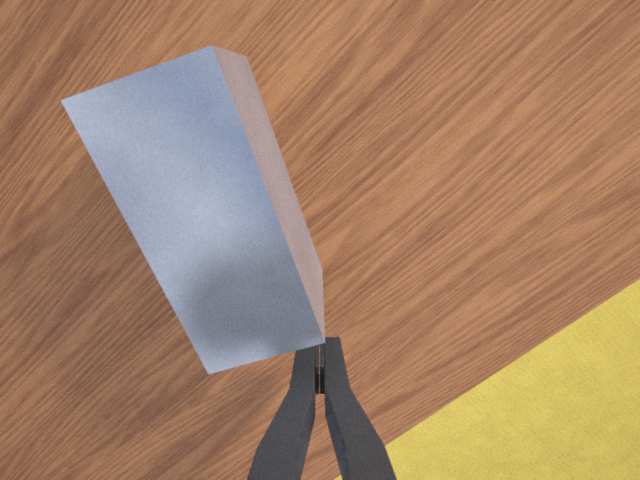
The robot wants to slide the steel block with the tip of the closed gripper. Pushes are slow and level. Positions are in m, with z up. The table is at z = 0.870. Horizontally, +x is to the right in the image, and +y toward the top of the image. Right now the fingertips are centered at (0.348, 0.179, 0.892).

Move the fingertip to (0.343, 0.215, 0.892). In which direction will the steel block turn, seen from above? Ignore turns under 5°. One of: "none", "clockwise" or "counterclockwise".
counterclockwise
